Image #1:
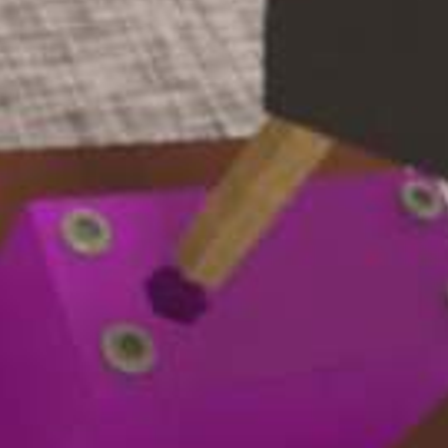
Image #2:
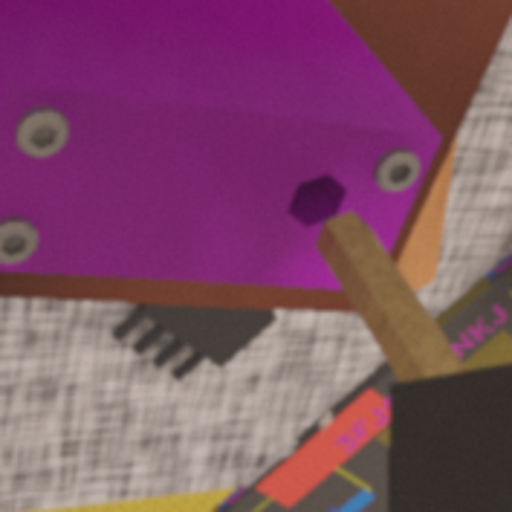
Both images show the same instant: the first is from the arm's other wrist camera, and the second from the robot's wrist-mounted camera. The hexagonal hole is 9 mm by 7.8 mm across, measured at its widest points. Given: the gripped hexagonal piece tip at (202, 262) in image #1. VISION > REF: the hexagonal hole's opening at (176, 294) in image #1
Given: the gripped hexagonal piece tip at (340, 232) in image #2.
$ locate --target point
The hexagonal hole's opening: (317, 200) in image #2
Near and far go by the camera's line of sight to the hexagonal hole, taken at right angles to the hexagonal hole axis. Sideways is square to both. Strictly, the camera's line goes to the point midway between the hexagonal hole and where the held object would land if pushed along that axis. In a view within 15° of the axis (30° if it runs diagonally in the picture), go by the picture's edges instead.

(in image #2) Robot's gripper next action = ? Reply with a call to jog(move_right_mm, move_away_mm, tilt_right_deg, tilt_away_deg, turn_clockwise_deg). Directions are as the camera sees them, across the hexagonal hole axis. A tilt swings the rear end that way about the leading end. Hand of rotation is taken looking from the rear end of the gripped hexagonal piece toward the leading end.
jog(-0.2, 0.2, 0, 0, 0)
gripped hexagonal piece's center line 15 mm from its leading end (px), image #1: (256, 191)
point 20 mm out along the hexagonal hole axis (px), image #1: (244, 203)
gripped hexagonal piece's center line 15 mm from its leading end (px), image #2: (385, 301)
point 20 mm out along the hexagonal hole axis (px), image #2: (375, 289)
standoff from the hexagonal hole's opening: 8.0 mm
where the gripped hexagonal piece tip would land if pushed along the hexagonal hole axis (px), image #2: (318, 199)
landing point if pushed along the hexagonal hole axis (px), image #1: (176, 296)
